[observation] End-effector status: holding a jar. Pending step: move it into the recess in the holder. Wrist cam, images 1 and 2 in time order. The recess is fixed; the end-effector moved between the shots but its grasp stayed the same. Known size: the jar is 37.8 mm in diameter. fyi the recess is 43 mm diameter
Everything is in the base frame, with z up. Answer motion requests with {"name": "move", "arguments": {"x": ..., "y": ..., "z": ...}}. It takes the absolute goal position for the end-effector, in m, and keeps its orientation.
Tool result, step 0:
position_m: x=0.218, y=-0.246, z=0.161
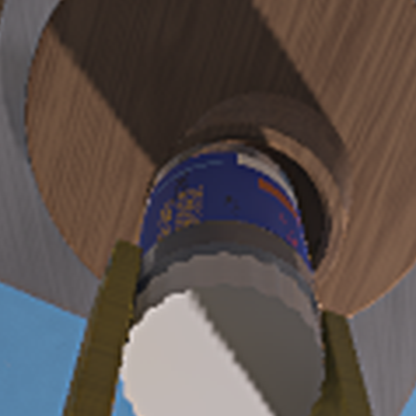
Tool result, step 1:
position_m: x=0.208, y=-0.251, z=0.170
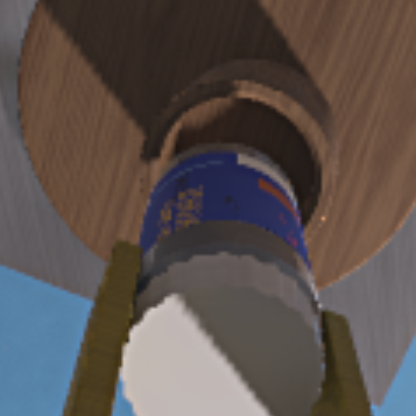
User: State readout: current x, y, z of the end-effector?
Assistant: x=0.208, y=-0.251, z=0.170

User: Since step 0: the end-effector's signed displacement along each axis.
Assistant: x=-0.010, y=-0.005, z=0.009
